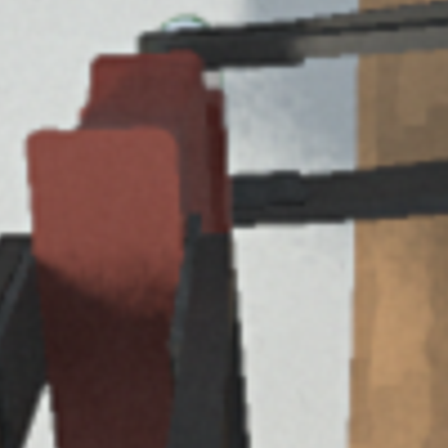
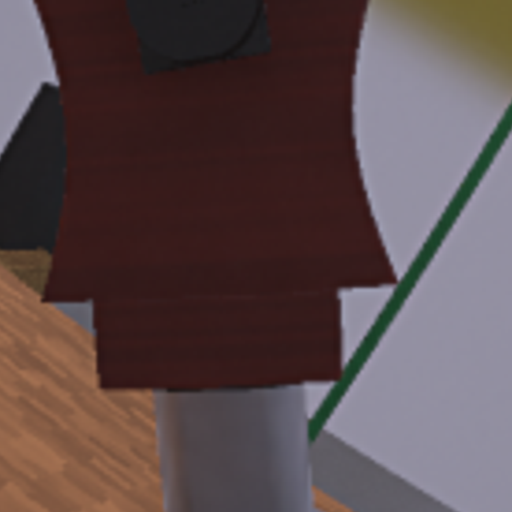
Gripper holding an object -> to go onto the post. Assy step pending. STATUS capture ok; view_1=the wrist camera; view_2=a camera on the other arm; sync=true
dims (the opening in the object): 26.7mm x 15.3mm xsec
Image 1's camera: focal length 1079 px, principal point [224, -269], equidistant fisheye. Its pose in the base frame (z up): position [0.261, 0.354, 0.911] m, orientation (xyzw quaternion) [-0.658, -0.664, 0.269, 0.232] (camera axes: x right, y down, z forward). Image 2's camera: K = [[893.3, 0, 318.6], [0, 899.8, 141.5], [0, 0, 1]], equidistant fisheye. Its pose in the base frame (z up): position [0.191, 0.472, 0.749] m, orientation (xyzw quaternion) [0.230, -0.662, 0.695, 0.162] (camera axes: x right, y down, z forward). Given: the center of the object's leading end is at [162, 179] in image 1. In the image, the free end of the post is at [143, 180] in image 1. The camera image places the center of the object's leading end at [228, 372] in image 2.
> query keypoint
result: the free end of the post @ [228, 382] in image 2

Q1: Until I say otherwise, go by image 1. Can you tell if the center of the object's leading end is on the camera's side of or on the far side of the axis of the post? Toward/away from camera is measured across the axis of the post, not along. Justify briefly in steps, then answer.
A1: Image 1: leading end at [162, 179], post at [143, 180]
Image 2: leading end at [228, 372], post at [228, 382]
Let g be the gap along the axis, d the offset away from image 1's camera, and s the offset to the right in image 1
s ≈ 3.4 mm
In image 1 it looks -1.4 mm out along the axis: 0.34 g + 0.94 d - 0.02 s = -1.4
In image 2 it looks 1.5 mm out along the axis: 0.98 g + 0.09 d - 0.16 s = 1.5
Solving: g = 2.3 mm, d = -2.2 mm
So: Camera's side

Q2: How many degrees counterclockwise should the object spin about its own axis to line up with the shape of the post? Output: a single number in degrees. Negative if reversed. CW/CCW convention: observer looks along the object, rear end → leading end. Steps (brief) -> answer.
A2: Across its leading end, its midline runs from [96, 179] to [229, 178]
Matched to the post, that would run from [96, 179] to [229, 178]
So it's rolled about 0°
So: 0

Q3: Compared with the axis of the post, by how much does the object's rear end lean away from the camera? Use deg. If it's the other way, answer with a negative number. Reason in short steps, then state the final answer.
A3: Leading end at [162, 179]
50 mm back along its center line: [125, 284]
If it were straight, that would be at [126, 284]
The difference has a component of 0.2 px towards the camera
At about 6.0 px/mm, that's 0.2 / 6.0 = 0.0 mm
Its rear end leans asin(0.0 / 50) = 0° that way
So: 0
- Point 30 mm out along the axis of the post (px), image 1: [121, 235]
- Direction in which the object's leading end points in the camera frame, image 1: [0.05, 0.09, 0.99]
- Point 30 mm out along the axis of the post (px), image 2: [215, 199]
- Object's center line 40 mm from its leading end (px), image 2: [212, 121]
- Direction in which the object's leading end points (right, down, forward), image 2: [0.07, 0.99, -0.08]
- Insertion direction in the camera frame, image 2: [0.07, 0.99, -0.08]
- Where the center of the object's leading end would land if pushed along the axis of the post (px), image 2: [229, 386]
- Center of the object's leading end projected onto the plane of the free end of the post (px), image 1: [164, 176]
